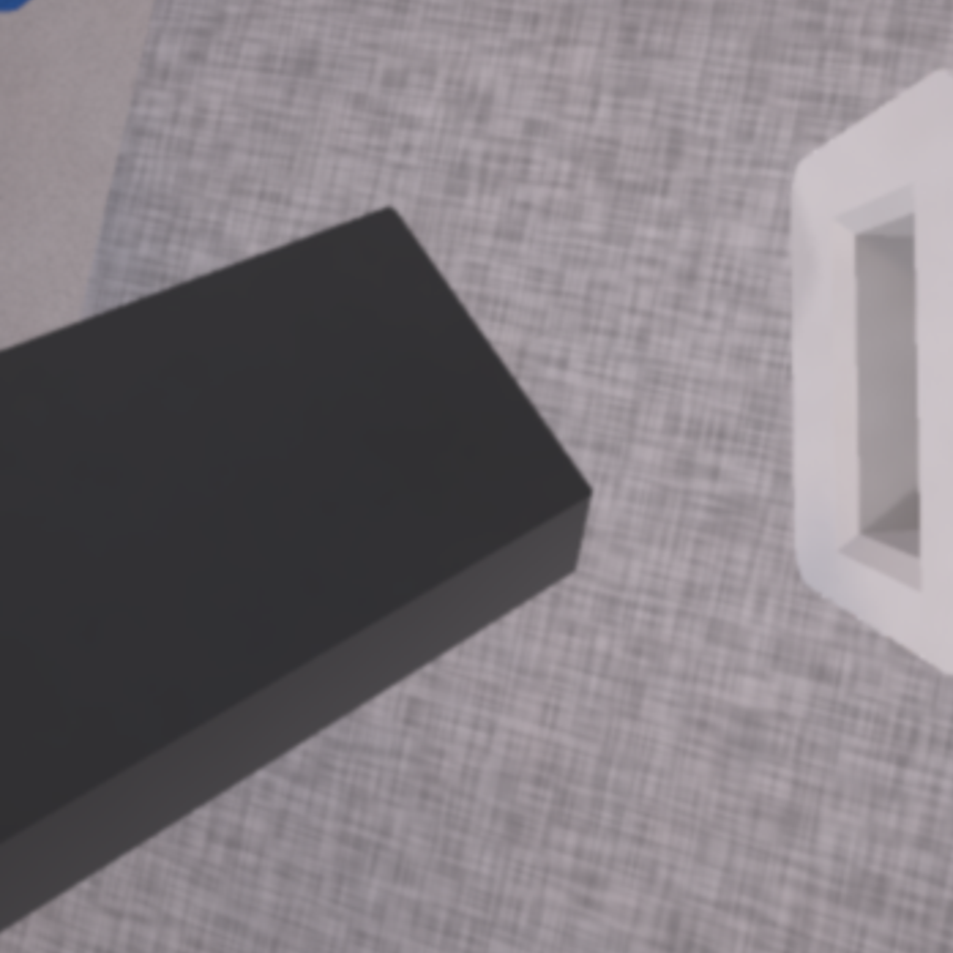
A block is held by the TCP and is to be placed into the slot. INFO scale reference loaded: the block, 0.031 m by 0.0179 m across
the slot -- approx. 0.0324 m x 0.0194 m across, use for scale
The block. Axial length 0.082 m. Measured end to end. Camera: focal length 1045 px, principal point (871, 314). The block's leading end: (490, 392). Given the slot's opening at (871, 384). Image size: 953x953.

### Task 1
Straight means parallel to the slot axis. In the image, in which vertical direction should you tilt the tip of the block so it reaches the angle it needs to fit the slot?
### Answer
Down
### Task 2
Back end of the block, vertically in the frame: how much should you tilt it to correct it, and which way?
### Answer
26°, up
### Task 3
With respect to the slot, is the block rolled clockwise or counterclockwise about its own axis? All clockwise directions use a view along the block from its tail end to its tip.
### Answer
Counterclockwise
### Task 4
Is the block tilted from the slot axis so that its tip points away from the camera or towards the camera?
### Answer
Away
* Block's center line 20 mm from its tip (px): (250, 512)
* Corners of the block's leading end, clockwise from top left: (396, 210), (593, 489), (577, 563), (408, 315)
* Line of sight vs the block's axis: 77°
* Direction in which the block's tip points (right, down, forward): [0.73, -0.42, 0.54]
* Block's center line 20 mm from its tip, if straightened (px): (226, 398)
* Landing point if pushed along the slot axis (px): (870, 384)
